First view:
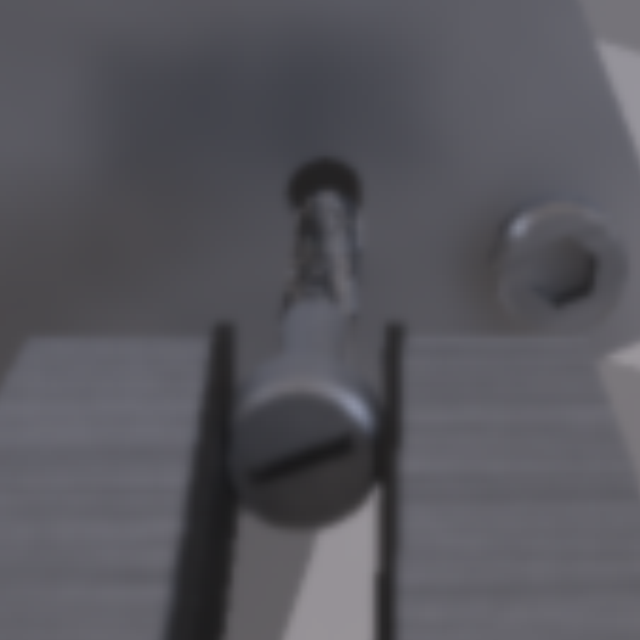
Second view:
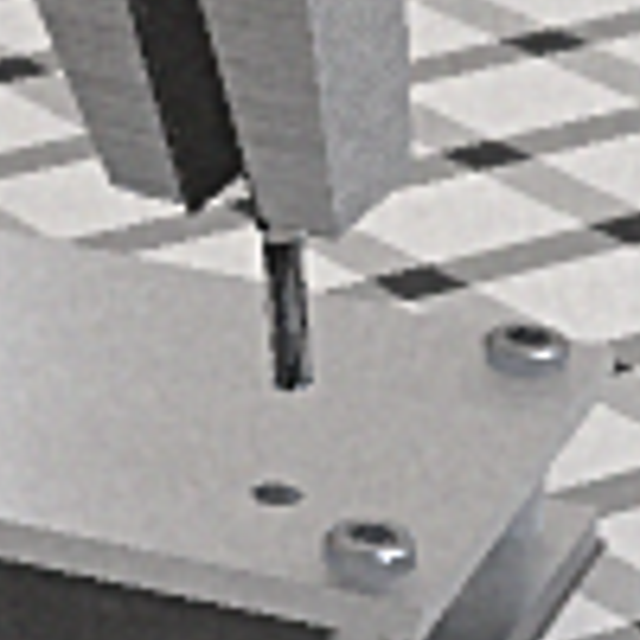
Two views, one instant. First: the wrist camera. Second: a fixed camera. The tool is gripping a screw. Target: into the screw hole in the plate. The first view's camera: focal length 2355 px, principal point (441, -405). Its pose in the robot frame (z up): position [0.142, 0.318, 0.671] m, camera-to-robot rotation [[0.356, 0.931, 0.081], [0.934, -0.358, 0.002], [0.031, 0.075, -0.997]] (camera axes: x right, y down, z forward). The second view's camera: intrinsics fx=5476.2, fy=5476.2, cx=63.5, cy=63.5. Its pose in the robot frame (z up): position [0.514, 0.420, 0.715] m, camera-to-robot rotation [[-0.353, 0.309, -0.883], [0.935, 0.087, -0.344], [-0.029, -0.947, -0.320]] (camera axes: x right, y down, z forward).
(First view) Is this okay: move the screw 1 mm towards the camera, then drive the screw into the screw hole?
No. That move goes the wrong way. Swing the screw's back end 7 deg right and 3 deg towards the camera, pivoting on its tip. Shift the screw 1 mm away from the camera. Then slide it straight in.
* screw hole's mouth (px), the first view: (324, 196)
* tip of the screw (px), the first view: (329, 224)
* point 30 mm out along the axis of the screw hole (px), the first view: (377, 452)
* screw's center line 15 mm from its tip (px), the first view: (311, 376)
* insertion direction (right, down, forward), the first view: [-0.11, -0.04, 0.99]
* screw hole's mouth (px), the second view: (277, 494)
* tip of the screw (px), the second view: (292, 384)
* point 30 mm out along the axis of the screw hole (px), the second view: (304, 98)
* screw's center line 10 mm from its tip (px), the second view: (282, 252)
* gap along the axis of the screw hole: 8 mm
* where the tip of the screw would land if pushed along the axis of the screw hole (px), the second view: (284, 488)
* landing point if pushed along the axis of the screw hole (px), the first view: (319, 171)
